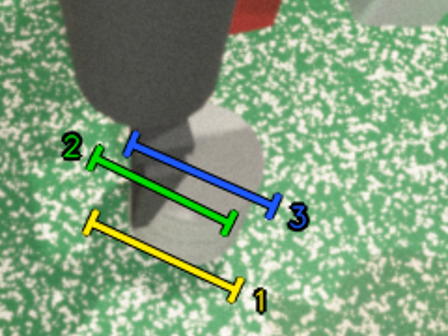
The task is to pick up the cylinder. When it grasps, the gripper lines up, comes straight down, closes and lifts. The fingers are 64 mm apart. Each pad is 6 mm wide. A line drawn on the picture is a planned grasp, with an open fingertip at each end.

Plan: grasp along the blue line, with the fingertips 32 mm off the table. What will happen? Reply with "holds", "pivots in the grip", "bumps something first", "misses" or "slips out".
holds
